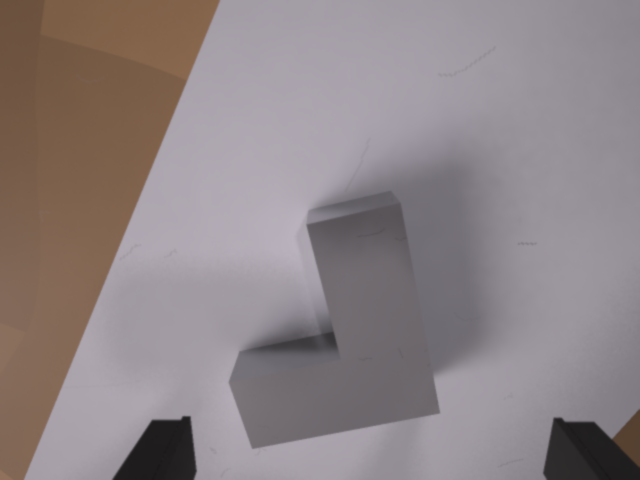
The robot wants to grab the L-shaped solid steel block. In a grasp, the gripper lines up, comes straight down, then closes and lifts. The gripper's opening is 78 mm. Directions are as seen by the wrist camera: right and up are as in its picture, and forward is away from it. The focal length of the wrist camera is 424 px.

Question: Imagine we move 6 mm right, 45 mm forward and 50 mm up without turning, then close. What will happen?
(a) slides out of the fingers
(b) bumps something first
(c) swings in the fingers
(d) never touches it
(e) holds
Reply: c

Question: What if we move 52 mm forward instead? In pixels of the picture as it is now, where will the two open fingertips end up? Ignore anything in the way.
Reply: (238, 371) and (466, 372)

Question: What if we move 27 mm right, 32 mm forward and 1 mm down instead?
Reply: (317, 395) and (581, 396)
